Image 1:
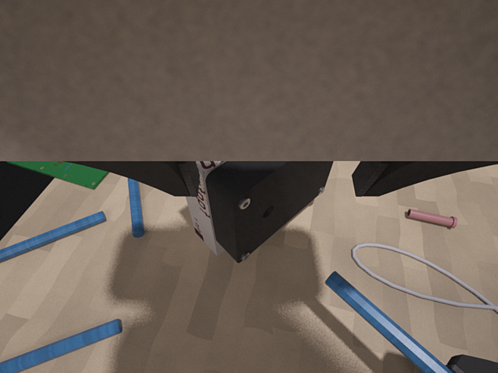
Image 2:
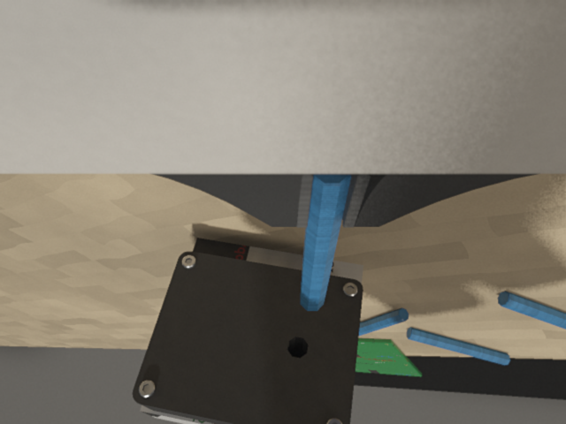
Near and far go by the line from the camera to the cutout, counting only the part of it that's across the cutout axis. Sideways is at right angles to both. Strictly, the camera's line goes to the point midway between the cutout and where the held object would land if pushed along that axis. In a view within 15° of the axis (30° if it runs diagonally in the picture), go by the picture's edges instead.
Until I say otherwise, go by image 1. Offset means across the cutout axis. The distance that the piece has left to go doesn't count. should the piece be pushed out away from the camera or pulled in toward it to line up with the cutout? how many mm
pulled in toward the camera, 3 mm
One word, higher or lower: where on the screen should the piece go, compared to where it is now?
higher
